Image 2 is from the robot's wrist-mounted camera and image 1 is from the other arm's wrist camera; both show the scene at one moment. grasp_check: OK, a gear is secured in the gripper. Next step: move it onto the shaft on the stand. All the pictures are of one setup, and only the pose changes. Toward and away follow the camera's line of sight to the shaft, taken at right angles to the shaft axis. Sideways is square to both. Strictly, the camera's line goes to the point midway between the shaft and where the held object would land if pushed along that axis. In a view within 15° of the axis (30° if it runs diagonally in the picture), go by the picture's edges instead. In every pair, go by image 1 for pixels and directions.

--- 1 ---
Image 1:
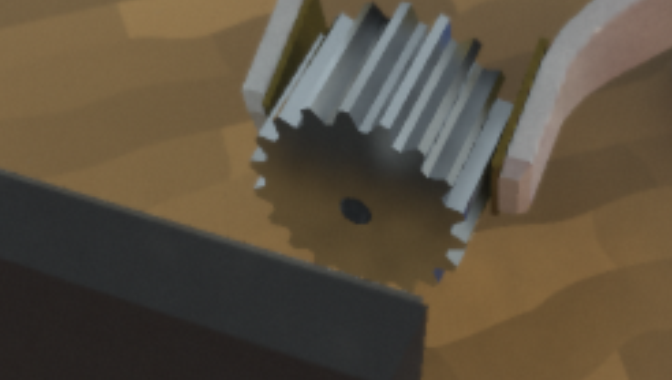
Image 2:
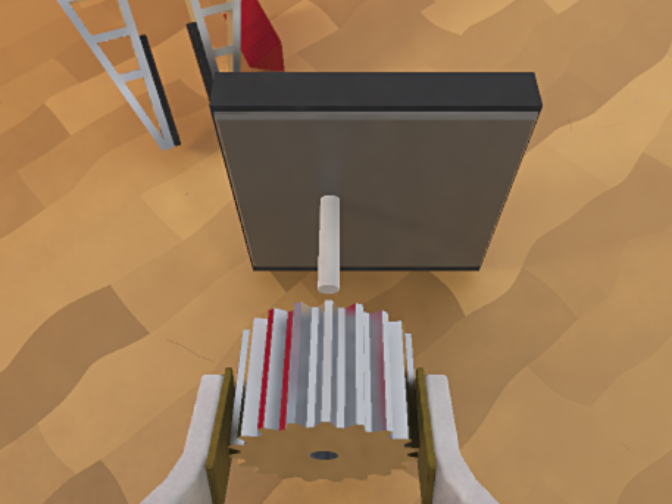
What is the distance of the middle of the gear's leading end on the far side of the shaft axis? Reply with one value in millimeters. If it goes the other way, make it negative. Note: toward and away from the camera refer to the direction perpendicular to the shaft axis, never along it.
-2.7
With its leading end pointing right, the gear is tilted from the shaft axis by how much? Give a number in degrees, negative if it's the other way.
2
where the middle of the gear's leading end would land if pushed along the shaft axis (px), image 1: x=319, y=272

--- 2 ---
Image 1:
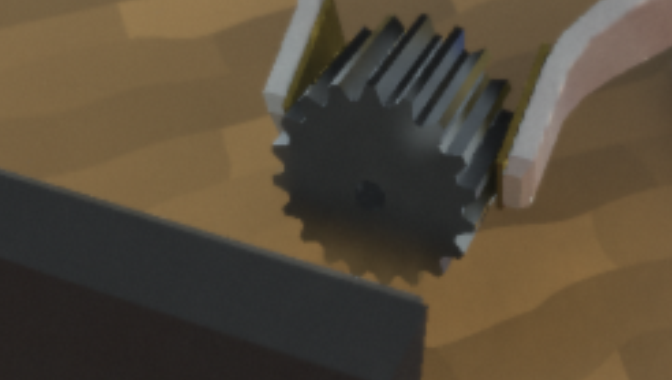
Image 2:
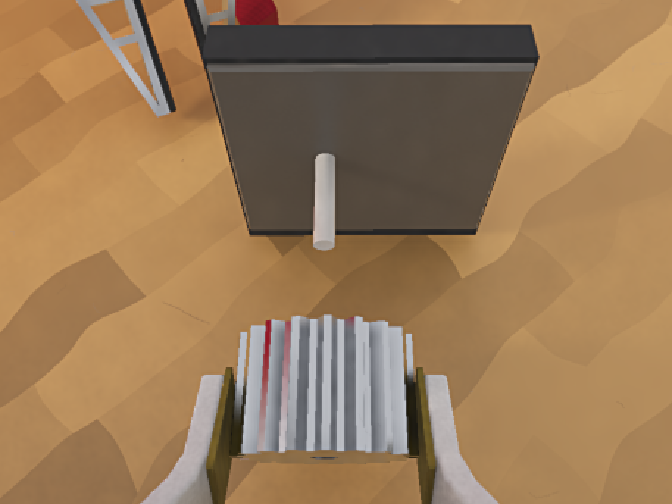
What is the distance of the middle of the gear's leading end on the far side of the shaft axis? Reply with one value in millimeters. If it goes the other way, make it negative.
1.2
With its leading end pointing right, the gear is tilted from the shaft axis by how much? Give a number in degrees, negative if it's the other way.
-2
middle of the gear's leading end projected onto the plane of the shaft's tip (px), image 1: x=315, y=288
